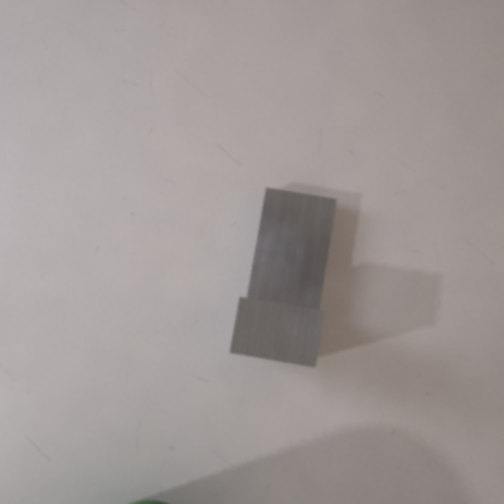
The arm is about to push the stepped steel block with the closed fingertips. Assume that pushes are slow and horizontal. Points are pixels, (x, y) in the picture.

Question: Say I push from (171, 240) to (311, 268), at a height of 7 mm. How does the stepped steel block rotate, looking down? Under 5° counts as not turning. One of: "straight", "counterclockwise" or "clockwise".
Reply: clockwise

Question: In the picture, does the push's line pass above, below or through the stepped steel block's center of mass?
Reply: Above it
